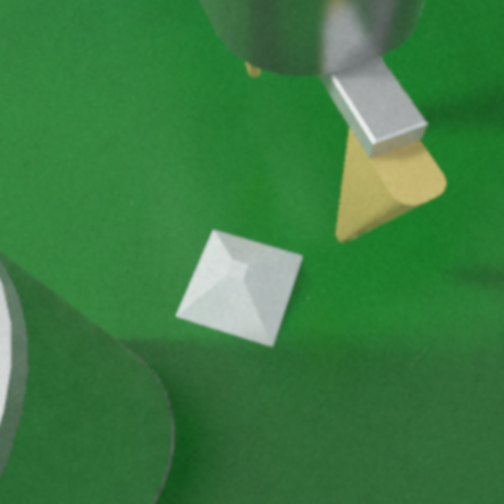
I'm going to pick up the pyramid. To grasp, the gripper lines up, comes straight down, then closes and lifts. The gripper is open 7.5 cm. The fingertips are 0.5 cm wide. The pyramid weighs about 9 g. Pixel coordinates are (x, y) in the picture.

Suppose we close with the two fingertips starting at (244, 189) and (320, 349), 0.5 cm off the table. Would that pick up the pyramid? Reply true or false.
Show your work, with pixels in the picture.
Way in: clear.
The fingers overlap it by 0.4 cm from their tips.
They meet a corner or a slope.
That's too steep for friction to hold.
Answer: false
